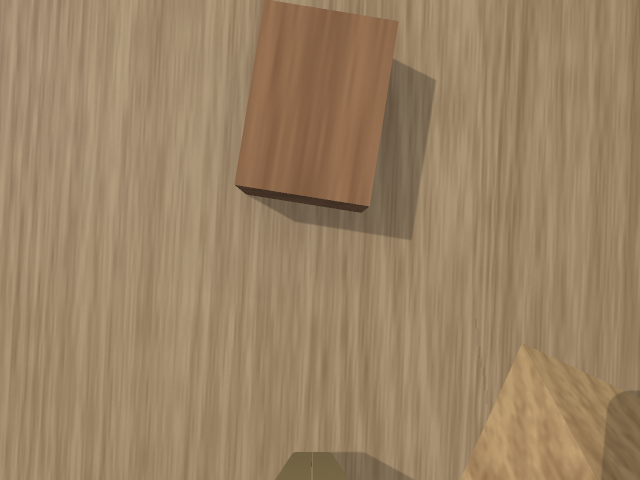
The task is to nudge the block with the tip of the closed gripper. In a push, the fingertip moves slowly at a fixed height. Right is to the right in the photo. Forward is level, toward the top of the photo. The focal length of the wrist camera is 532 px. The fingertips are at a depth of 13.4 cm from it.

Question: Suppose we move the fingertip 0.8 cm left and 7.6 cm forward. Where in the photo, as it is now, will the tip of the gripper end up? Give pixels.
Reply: [282, 158]

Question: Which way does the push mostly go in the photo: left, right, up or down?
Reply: up

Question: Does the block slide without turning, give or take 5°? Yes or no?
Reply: No

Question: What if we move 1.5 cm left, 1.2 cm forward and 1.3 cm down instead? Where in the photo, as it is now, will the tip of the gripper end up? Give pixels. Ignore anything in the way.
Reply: [257, 397]
